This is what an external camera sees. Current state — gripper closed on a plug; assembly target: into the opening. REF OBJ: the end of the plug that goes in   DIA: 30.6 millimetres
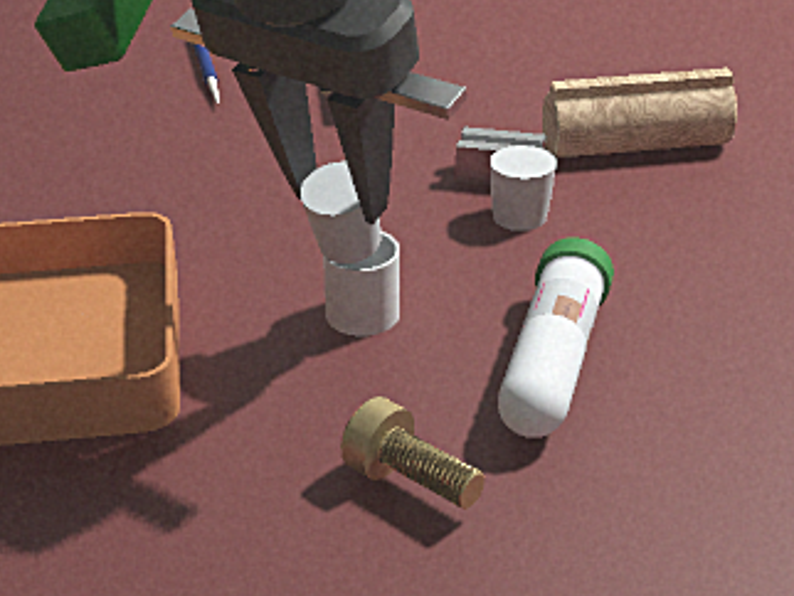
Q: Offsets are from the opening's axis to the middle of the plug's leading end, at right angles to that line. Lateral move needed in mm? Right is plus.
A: 5 mm

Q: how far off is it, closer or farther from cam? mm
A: closer, 9 mm

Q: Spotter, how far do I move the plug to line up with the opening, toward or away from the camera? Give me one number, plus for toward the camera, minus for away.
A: -9 mm

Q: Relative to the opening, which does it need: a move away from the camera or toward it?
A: away

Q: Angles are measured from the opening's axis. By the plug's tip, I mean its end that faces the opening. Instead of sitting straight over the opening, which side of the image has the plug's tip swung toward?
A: Right

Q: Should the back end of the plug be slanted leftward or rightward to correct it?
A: It should be slanted rightward.

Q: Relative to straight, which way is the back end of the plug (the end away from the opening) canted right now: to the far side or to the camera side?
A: Camera side
